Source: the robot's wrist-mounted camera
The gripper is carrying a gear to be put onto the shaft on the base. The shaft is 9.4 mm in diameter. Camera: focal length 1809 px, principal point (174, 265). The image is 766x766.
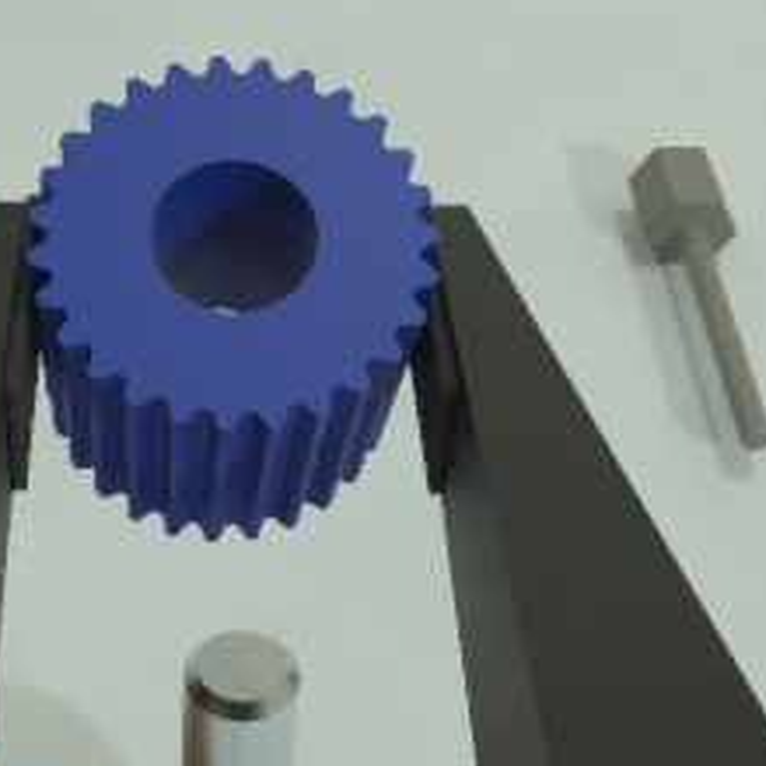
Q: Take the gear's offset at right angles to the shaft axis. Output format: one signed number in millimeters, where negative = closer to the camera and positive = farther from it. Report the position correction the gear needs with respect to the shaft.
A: 1

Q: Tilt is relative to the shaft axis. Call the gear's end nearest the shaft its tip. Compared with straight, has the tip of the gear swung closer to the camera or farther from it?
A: farther

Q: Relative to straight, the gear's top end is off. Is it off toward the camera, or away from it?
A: toward

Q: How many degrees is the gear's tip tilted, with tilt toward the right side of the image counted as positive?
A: -2°

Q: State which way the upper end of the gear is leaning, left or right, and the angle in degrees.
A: Right, 2 degrees

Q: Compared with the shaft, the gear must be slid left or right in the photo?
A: Right

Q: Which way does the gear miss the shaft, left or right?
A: left
